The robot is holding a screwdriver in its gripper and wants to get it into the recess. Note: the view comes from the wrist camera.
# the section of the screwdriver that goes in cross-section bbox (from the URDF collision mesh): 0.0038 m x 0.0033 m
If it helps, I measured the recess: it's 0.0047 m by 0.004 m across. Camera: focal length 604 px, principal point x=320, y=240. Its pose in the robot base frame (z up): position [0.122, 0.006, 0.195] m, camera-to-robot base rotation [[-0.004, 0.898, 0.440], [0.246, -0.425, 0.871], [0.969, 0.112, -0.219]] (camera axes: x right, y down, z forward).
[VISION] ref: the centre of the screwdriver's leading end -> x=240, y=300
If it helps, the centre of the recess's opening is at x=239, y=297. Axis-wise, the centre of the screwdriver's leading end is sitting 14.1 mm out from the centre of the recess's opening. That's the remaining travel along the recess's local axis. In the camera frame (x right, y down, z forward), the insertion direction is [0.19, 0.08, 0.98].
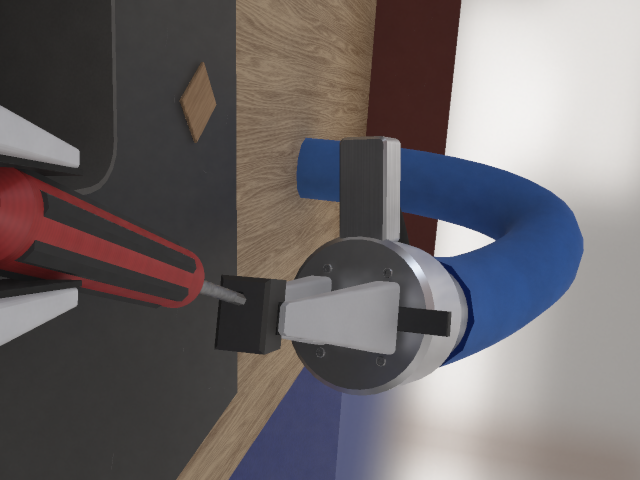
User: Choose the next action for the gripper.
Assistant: Swing the screwdriver's tail end 7° down in the image, pivoting on its tip. Roll it 13° clockwise, as seen from its tail end. Move the screwdriver 0.9 mm up in the image and 5.2 mm farther from the camera. Then guide it straight in.
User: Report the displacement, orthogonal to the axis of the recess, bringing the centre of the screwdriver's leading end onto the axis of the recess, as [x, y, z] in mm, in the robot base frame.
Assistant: [-0.1, -0.1, -5.3]
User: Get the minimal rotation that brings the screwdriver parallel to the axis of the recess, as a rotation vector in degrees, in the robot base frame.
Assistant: [0, 0, 7]
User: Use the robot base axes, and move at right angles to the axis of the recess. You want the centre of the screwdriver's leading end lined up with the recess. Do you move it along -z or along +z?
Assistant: -z
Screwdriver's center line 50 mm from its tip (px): x=178, y=278
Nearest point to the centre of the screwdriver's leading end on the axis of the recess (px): x=225, y=297
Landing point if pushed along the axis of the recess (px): x=253, y=299
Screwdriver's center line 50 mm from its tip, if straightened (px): x=176, y=302
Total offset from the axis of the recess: 5.3 mm
